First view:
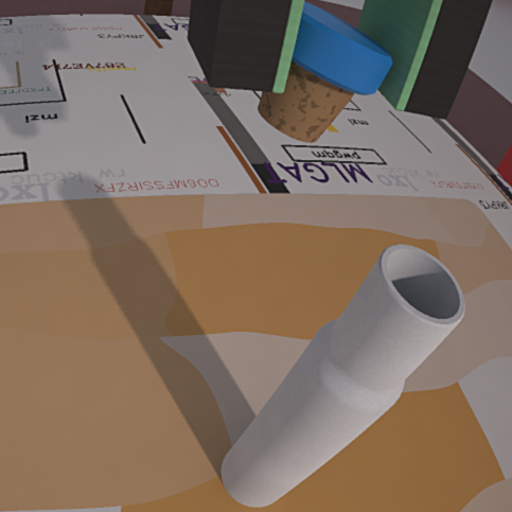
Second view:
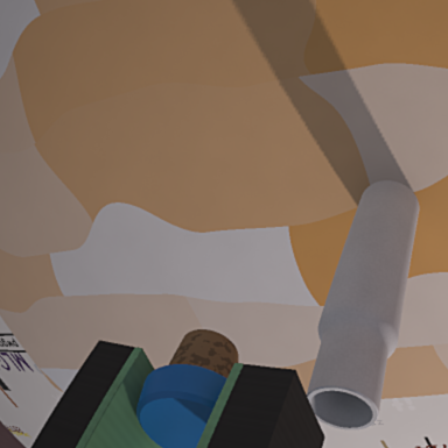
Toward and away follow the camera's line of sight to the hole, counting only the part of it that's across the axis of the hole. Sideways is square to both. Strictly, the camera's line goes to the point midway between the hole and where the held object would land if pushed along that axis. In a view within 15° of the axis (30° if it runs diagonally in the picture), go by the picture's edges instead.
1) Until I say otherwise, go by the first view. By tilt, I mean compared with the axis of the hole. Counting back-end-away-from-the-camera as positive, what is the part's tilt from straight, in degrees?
7 degrees

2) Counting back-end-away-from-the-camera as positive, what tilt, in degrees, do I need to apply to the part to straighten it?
-7 degrees

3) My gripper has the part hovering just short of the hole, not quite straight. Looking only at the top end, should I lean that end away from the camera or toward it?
Toward the camera.

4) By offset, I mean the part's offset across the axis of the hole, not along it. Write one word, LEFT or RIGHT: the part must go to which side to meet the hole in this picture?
RIGHT

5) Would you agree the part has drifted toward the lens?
No

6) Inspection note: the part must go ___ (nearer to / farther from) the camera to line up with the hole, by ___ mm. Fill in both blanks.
Nearer to, 11.1 mm

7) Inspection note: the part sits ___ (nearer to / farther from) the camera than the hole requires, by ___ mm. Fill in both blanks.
Farther from, 11.1 mm

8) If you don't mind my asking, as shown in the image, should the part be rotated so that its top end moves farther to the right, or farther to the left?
Its top end should move 8° farther to the left.

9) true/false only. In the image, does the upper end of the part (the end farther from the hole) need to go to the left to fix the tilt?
true

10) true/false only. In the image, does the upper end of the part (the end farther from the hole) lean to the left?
false
